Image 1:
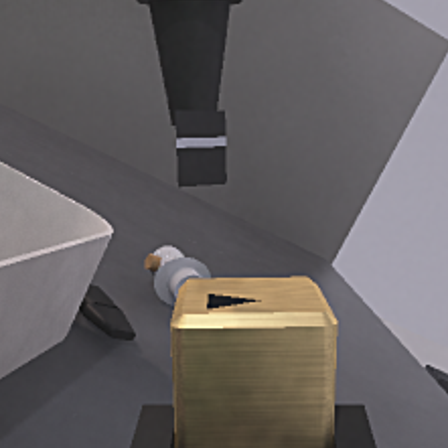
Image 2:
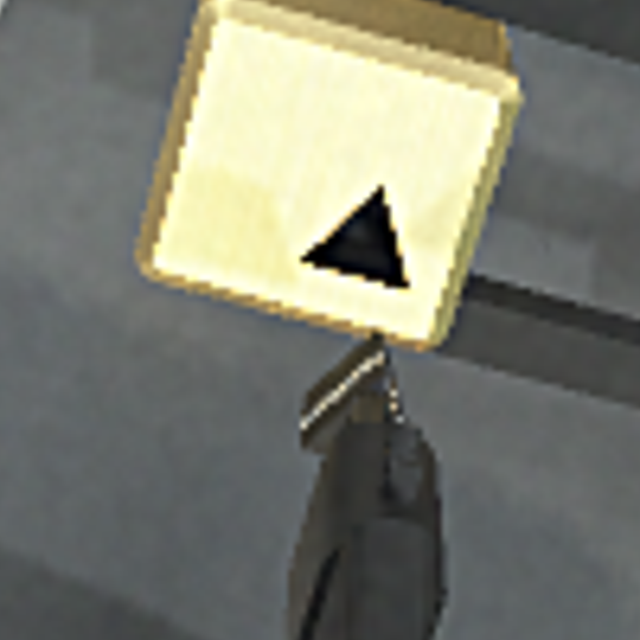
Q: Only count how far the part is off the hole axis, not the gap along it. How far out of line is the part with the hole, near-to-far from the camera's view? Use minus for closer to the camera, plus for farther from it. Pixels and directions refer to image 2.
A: +6 mm
